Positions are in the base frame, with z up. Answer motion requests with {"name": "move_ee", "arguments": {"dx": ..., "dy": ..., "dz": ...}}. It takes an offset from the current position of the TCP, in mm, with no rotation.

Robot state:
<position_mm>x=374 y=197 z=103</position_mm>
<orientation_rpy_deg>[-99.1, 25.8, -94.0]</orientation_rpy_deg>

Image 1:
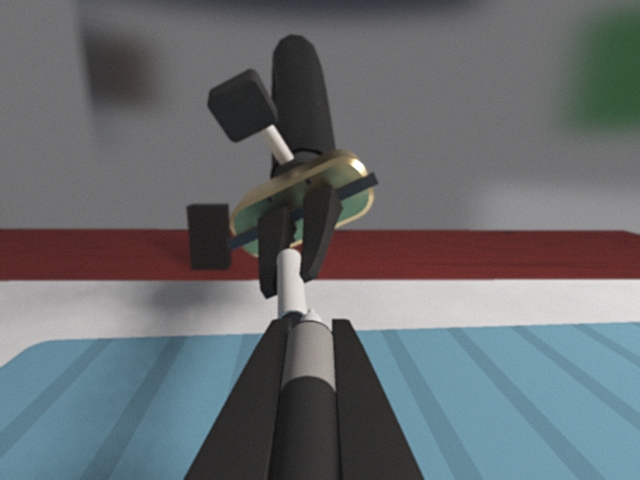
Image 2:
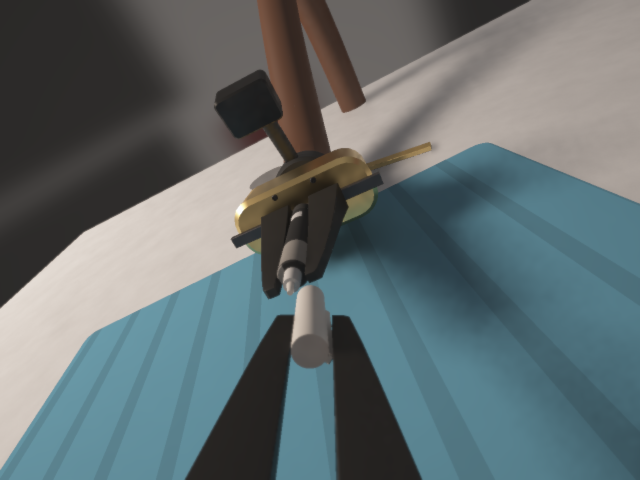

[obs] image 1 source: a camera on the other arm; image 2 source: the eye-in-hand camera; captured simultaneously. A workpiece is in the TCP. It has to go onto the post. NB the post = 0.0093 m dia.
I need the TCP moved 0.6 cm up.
{"name": "move_ee", "arguments": {"dx": 0, "dy": 0, "dz": 6}}

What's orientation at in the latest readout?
[-99.1, 25.8, -94.0]
